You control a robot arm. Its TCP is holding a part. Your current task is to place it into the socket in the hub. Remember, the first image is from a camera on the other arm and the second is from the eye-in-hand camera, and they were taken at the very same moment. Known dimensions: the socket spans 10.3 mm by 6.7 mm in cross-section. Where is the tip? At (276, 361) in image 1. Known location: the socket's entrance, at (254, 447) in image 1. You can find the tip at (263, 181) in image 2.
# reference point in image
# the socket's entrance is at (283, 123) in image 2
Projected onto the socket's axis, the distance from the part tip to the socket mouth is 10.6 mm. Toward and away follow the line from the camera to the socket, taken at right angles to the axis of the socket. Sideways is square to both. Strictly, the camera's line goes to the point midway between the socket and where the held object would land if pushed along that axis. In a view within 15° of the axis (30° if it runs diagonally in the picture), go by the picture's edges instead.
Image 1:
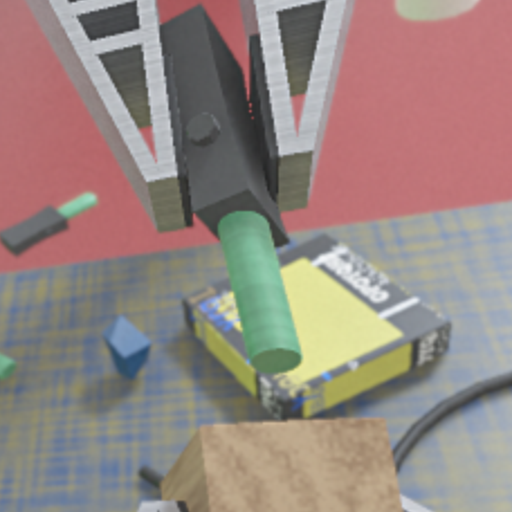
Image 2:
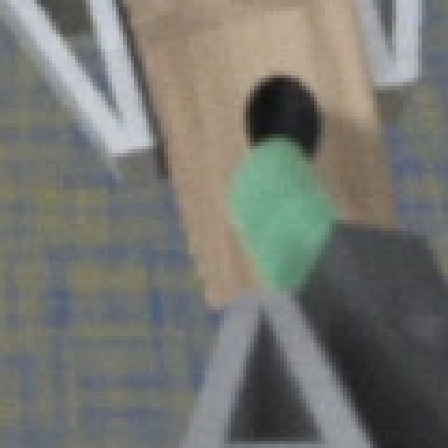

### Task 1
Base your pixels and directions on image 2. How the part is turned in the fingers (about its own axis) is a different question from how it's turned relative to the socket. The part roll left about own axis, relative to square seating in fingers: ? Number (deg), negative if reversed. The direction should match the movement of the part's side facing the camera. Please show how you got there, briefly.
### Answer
Across its tip, its midline runs from (233, 176) to (293, 187)
Square in the fingers, that would run from (231, 184) to (296, 179)
So it's rolled about 18° right
Final answer: -18

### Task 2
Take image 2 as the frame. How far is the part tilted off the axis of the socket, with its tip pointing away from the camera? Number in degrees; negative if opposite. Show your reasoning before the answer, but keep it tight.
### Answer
If it were straight, the part would be seen about 31° from end-on
It's seen about 37° from end-on
Its tail end leans 37 - 31 = 6° away from the camera, so its tip points towards the camera
Final answer: -6

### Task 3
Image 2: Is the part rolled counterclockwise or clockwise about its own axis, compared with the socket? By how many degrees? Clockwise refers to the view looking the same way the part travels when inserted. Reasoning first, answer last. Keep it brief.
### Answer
Across its tip, its midline runs from (233, 176) to (293, 187)
Matched to the socket, that would run from (232, 190) to (295, 173)
So it's rolled about 31° clockwise
Final answer: clockwise, 31 degrees

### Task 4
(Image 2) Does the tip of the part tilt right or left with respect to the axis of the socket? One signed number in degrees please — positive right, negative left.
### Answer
-2
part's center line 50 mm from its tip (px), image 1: (200, 55)
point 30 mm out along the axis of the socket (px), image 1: (223, 228)
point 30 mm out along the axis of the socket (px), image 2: (370, 296)
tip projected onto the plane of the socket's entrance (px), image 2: (240, 128)
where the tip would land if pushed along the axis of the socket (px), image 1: (289, 444)

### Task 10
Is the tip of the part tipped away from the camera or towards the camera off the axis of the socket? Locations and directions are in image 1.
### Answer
towards

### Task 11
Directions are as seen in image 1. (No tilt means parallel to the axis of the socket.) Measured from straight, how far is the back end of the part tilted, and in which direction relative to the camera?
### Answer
4°, away from the camera
